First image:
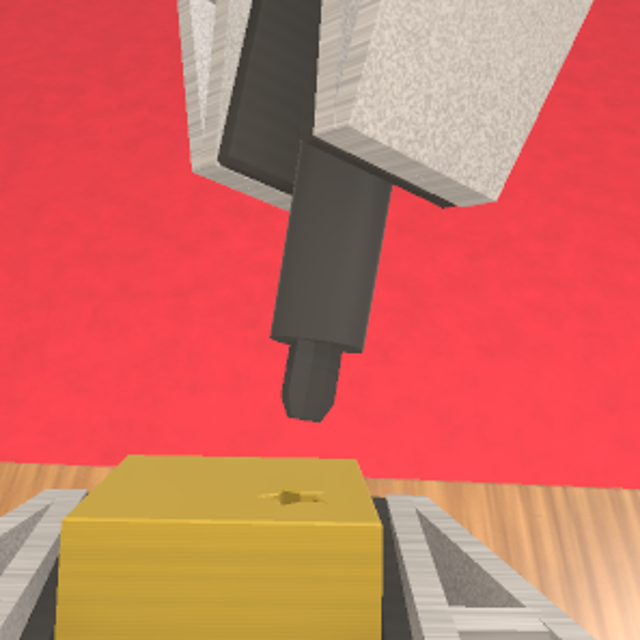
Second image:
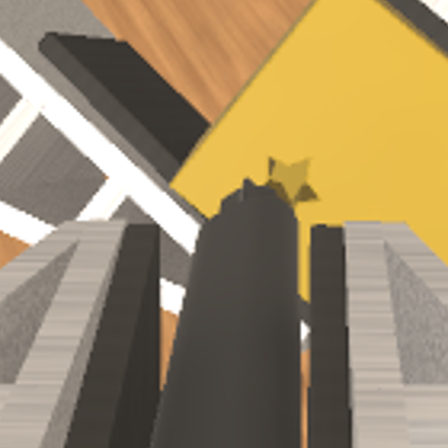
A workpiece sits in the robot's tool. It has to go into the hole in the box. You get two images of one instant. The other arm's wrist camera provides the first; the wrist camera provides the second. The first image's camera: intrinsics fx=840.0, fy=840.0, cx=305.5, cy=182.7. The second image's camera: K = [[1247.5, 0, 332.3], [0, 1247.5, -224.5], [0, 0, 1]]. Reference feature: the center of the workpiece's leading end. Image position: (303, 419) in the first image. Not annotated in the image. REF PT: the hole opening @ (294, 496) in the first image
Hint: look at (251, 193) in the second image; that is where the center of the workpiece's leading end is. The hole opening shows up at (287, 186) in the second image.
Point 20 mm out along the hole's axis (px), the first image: (300, 241)
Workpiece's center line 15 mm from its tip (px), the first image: (334, 233)
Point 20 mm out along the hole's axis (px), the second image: (262, 268)
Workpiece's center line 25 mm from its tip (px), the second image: (228, 418)
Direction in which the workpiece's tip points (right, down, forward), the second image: [-0.01, -0.18, 0.98]
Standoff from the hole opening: 6.2 mm
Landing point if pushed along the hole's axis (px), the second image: (260, 172)
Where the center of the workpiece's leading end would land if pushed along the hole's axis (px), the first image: (301, 504)

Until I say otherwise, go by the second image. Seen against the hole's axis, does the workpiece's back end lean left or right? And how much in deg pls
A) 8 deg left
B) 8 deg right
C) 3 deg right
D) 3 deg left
B

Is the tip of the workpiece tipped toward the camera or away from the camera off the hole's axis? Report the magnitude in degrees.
Toward, 12 deg

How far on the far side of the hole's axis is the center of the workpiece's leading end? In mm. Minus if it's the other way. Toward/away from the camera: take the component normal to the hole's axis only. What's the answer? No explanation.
-0.3

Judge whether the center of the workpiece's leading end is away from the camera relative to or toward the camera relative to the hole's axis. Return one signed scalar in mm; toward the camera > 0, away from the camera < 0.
+0.3

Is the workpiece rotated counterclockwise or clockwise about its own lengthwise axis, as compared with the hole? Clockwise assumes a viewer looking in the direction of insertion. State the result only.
Clockwise

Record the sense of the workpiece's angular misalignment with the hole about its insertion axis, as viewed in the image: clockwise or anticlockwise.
clockwise

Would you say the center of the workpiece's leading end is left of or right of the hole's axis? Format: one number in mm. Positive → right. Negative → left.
-2.5
